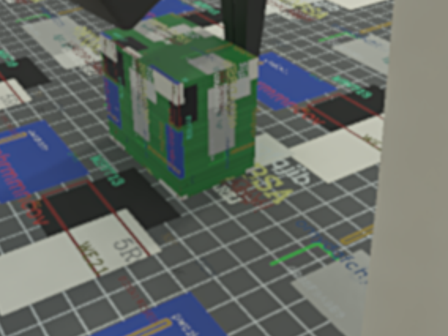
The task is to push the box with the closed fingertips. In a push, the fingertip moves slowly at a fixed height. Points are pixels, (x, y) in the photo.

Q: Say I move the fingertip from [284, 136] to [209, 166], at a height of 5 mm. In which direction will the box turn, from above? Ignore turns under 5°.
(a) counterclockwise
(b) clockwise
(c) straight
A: b
